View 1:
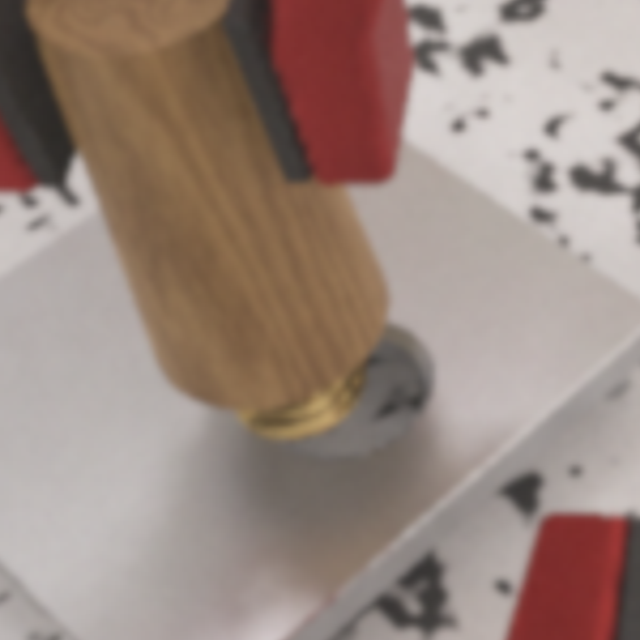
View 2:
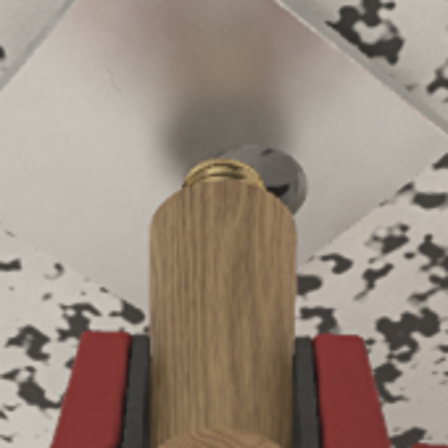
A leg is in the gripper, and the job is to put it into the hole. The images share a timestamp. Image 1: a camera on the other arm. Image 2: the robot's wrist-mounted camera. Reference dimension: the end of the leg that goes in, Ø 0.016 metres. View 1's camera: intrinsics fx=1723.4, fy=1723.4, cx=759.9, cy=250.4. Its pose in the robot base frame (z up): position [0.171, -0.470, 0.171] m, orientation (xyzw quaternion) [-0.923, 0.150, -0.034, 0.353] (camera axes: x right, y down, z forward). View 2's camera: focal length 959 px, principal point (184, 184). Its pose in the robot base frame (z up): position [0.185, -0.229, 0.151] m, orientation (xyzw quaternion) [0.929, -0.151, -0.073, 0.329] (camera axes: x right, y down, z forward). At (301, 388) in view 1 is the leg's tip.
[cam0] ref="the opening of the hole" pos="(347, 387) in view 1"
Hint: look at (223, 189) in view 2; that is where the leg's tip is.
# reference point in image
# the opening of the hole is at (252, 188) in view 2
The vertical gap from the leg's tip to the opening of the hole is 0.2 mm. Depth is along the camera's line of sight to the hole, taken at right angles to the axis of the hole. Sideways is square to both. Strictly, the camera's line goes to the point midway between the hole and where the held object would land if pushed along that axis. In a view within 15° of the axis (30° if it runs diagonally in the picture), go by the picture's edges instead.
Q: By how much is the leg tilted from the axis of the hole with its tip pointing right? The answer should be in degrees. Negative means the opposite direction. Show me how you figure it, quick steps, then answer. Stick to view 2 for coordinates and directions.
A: Tip at (223, 189)
50 mm back along its center line: (221, 409)
If it were straight, that would be at (221, 409)
The difference has a component of 0.0 px right
At about 6.9 px/mm, that's 0.0 / 6.9 = 0.0 mm
Its back end leans asin(0.0 / 50) = 0° that way
Final answer: 0
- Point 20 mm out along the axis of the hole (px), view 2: (254, 264)
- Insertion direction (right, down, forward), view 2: [0.04, -0.63, 0.77]
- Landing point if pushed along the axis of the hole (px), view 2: (223, 189)
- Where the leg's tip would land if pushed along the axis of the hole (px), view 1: (301, 388)
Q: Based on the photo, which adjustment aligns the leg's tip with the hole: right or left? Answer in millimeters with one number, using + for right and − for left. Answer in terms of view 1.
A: 4.9
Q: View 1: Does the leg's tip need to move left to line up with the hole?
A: No
